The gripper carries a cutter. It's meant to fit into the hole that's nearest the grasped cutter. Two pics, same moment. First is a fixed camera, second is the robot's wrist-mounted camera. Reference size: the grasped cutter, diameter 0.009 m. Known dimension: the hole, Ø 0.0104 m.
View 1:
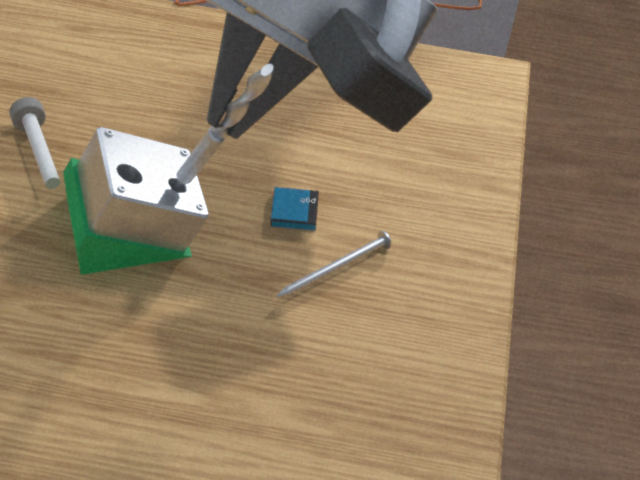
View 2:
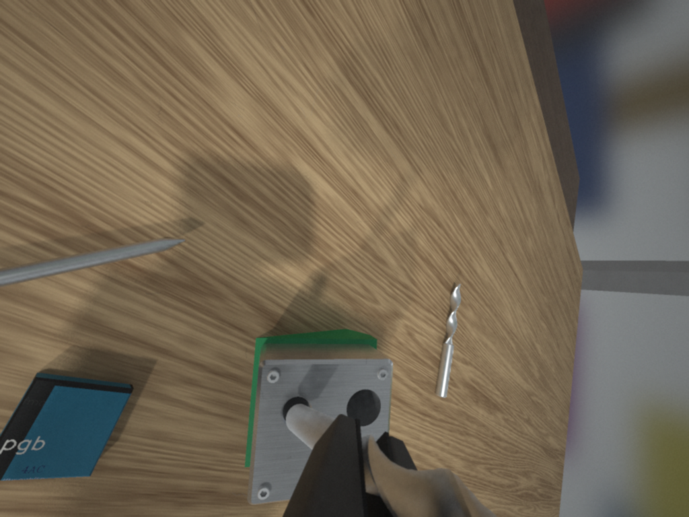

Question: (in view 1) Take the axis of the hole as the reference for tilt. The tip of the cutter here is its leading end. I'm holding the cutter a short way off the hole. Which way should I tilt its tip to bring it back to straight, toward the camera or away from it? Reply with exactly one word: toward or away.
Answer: toward
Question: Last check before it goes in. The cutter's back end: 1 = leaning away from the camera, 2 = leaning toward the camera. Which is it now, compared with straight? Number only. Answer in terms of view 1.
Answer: 2
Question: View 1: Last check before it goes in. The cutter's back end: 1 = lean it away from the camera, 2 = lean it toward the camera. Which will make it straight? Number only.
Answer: 1
